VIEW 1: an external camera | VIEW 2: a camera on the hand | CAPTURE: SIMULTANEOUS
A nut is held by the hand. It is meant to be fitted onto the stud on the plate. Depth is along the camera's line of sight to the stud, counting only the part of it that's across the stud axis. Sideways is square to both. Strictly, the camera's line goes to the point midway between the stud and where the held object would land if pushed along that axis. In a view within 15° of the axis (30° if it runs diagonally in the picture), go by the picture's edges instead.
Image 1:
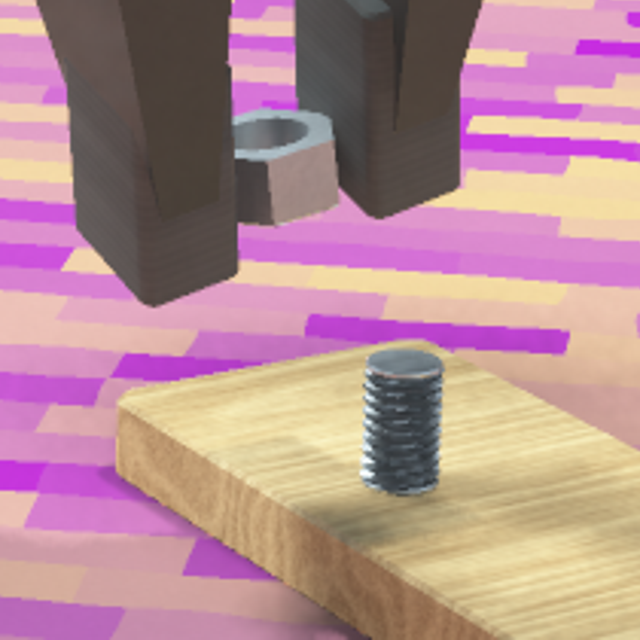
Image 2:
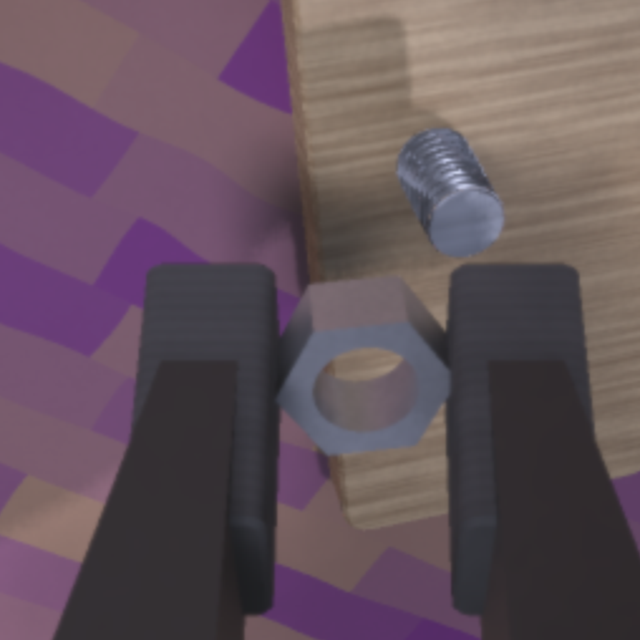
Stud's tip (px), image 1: (404, 360)
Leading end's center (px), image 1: (271, 201)
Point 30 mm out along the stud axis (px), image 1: (415, 62)
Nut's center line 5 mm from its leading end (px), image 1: (266, 151)
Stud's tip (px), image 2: (466, 224)
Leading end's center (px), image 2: (359, 340)
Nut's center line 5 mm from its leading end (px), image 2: (364, 377)
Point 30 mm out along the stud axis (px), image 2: (570, 421)
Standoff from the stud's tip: 17.5 mm
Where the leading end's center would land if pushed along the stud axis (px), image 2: (317, 230)
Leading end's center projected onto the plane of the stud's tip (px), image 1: (266, 376)
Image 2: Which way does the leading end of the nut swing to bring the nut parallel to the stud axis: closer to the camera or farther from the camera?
Closer
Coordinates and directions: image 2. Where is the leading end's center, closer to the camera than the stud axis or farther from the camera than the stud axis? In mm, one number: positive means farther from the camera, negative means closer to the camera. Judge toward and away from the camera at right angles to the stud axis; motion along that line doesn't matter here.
-6.6
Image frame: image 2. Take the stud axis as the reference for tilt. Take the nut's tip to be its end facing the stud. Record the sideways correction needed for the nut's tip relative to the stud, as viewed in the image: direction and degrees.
Left, 7.7°
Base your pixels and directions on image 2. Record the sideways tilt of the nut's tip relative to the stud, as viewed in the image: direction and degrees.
Right, 7.7°
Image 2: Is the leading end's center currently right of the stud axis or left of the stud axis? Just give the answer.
Left
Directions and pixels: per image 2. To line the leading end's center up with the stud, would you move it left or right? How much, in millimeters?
Right, 13.0 mm
